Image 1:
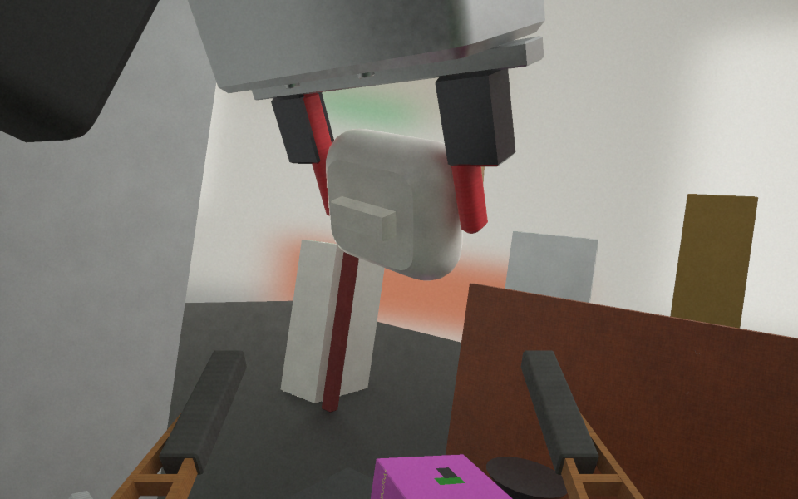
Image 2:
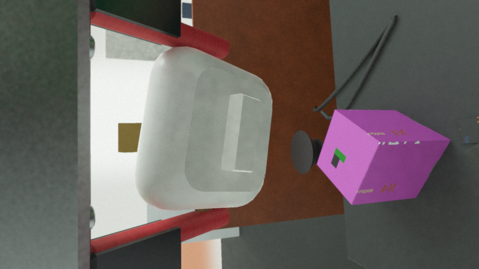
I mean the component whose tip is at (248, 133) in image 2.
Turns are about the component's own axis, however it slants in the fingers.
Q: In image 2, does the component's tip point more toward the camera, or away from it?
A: Toward
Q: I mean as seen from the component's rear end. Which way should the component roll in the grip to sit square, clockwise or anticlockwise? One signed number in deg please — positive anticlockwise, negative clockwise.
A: -9
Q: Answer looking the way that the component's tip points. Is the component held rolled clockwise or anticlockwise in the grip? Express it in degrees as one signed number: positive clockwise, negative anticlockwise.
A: -9
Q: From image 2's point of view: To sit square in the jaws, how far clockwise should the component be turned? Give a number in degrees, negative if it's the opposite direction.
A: -9
